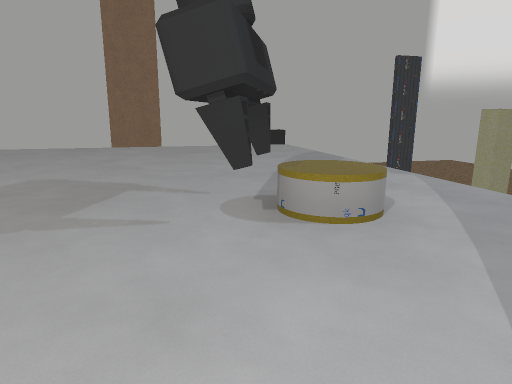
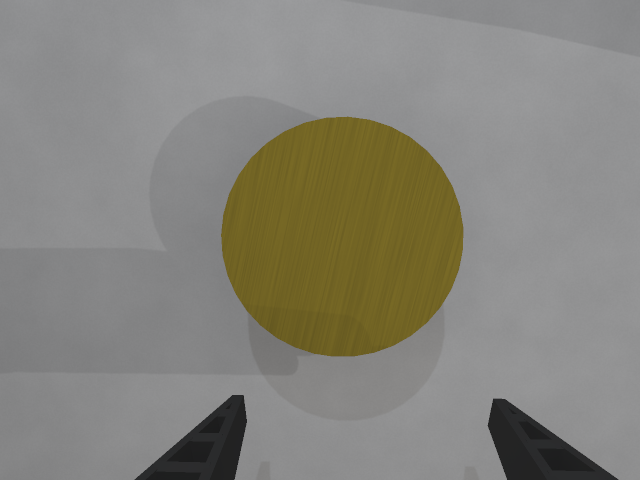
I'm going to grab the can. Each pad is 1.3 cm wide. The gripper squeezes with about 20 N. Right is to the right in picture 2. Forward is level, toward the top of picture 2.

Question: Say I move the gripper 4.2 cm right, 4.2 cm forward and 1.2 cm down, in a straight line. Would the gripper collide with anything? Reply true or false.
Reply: true

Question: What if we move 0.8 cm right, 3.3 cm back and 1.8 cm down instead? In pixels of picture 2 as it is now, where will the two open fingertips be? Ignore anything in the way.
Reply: (275, 457) and (486, 461)

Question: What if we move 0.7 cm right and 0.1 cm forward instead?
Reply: (264, 406) and (510, 410)
